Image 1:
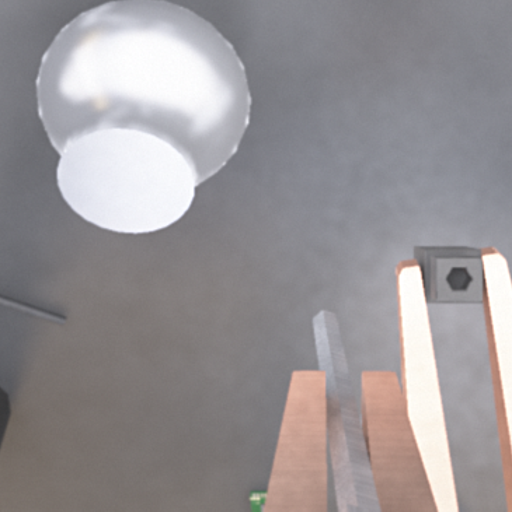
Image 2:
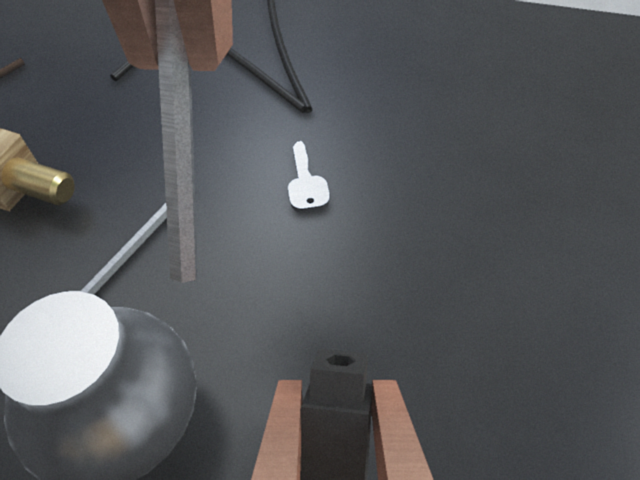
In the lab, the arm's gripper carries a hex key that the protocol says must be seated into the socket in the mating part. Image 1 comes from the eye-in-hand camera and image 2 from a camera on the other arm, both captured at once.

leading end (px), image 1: (325, 322)
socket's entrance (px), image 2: (340, 359)
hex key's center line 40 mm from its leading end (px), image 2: (175, 68)
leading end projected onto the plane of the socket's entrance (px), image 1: (324, 312)
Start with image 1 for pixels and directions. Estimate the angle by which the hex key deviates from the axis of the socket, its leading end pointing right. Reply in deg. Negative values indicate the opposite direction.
-3
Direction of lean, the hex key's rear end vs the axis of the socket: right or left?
right
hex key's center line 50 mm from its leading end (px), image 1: (345, 429)
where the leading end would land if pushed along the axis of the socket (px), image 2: (185, 359)
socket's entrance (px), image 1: (459, 279)
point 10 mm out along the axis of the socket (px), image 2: (342, 314)
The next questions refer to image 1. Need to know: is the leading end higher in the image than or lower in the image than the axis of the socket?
lower
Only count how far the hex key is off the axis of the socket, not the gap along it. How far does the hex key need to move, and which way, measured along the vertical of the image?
7.7 mm toward the top
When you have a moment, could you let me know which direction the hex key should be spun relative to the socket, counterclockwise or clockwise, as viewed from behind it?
Counterclockwise
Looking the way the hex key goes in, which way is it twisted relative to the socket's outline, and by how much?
Clockwise, 17°
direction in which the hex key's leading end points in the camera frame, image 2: [-0.06, 0.91, 0.40]
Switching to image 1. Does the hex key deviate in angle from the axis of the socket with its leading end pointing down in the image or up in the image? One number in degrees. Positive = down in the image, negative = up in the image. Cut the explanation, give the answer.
-11
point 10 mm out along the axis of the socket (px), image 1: (467, 282)
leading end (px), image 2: (184, 277)
